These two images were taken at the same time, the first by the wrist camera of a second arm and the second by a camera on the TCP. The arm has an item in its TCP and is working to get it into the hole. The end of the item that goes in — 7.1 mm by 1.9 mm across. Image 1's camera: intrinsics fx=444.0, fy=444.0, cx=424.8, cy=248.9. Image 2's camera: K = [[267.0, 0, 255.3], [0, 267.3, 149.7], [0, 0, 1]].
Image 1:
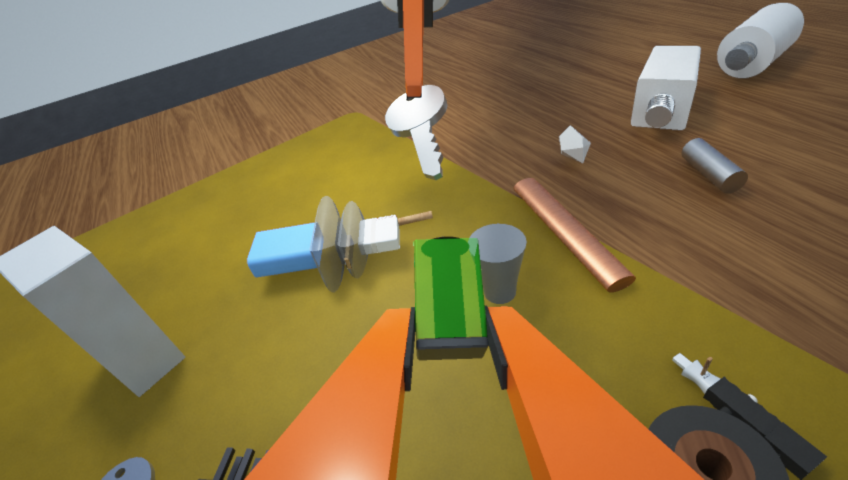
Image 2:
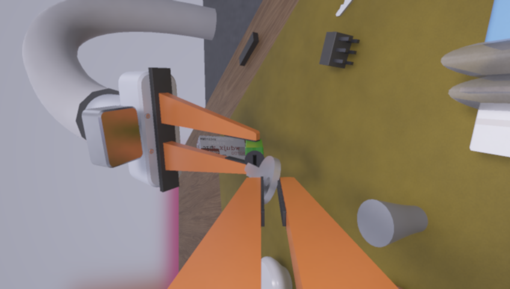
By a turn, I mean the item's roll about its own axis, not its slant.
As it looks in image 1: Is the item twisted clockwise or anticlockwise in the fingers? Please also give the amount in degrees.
Anticlockwise, 21°
